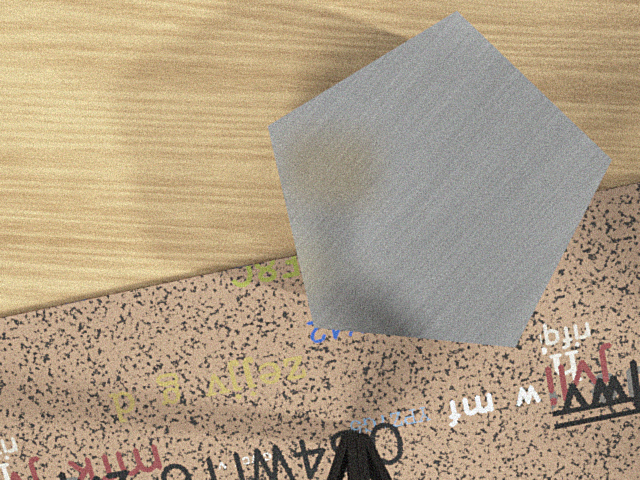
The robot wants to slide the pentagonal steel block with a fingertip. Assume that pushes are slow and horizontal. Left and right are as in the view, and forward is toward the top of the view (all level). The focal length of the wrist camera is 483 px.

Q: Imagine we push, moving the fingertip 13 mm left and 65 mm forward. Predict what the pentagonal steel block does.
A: It slides, and turns clockwise by about 20° (seen from above).
